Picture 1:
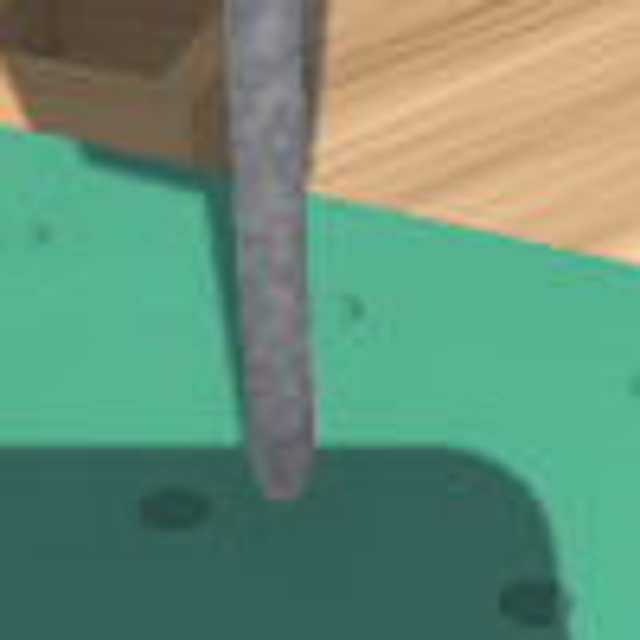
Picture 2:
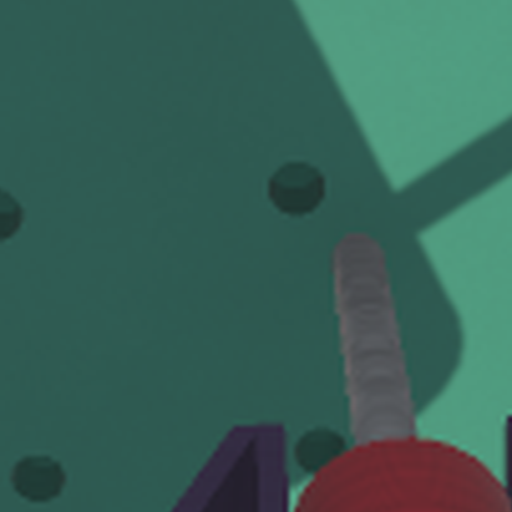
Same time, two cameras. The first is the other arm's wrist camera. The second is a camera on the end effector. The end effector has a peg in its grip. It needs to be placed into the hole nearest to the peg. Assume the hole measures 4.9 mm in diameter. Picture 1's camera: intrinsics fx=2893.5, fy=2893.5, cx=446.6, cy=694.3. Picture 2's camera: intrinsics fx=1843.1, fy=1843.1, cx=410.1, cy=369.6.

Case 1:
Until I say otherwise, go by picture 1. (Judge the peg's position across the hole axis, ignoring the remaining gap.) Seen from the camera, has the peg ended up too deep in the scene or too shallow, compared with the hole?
Too deep

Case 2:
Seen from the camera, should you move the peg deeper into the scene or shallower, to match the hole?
Shallower

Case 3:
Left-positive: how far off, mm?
-7.4 mm
